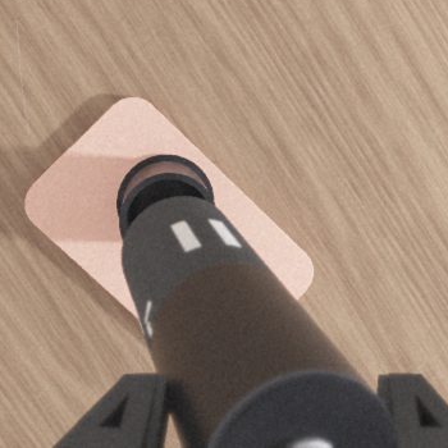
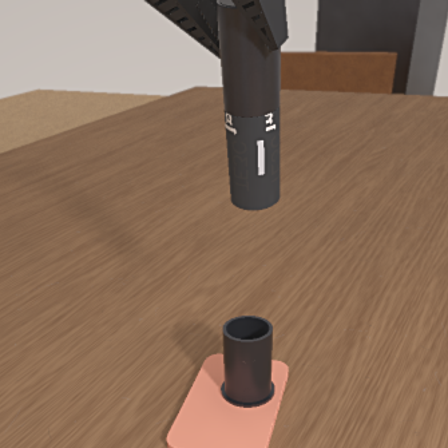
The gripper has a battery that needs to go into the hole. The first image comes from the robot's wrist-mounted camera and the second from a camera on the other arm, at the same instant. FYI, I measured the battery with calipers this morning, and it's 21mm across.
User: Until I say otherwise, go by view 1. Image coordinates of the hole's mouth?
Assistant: (169, 221)

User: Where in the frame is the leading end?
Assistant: (179, 251)

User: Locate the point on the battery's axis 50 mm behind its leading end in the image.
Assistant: (251, 379)

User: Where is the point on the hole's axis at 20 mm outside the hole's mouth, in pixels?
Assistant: (171, 234)

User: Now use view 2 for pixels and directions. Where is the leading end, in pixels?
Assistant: (255, 198)

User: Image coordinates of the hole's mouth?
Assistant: (247, 328)

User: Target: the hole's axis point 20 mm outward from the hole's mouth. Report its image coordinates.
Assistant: (247, 291)

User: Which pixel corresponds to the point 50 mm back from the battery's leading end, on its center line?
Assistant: (250, 66)

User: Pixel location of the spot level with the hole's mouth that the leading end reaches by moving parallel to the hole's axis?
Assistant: (254, 326)

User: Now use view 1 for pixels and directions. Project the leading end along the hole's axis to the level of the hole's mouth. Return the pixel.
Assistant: (170, 205)

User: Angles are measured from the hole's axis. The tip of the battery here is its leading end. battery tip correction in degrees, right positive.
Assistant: 8

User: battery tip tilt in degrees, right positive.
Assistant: -8

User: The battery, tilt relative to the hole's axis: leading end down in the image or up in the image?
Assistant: up

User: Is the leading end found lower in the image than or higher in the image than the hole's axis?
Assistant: higher
